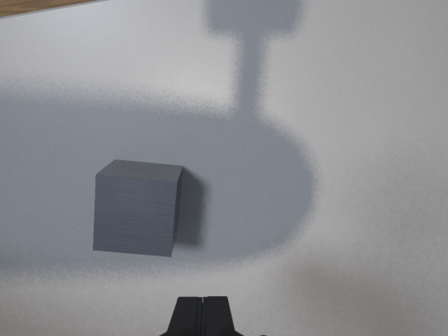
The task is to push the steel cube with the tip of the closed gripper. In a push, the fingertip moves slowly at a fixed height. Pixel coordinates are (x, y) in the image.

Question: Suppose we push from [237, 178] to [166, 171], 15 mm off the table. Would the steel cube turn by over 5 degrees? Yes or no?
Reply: Yes
